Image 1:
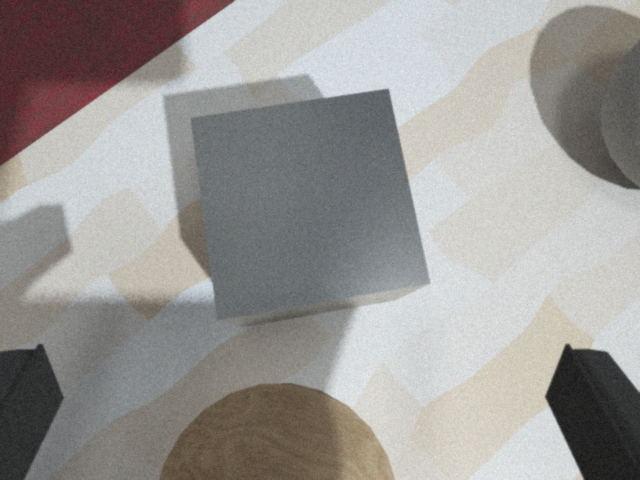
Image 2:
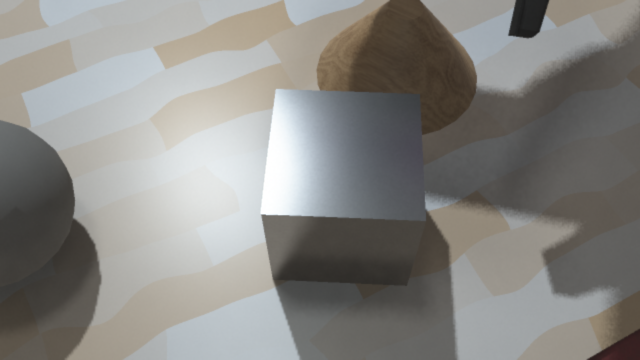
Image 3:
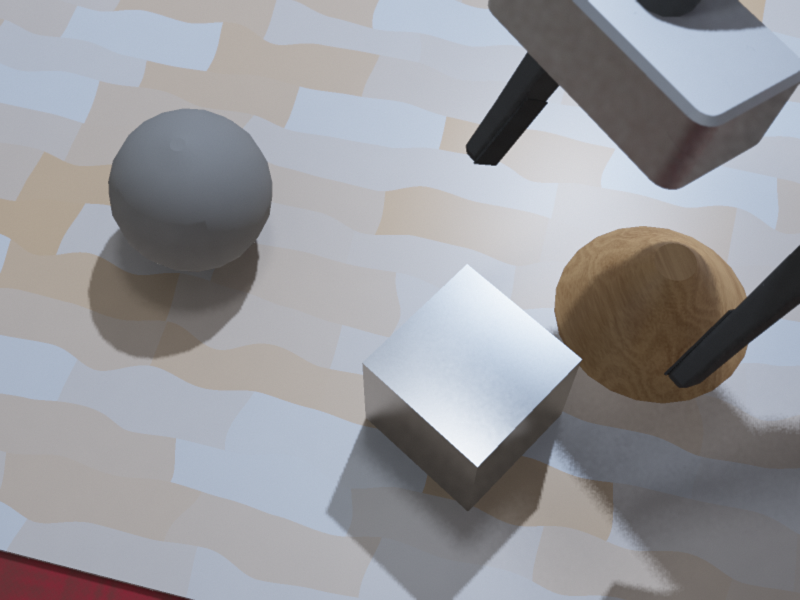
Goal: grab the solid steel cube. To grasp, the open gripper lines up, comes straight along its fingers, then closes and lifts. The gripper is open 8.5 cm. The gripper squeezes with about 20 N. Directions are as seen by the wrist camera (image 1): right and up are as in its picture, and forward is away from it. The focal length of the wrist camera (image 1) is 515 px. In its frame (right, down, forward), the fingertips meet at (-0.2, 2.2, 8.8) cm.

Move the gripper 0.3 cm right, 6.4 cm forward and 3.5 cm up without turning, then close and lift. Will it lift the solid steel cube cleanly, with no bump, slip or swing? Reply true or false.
true

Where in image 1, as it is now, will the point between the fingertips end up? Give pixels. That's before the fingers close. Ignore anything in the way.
(321, 195)

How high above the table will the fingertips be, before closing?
1.3 cm

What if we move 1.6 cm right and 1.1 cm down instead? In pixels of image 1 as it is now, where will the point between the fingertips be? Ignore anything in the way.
(399, 438)

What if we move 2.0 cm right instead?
(427, 371)
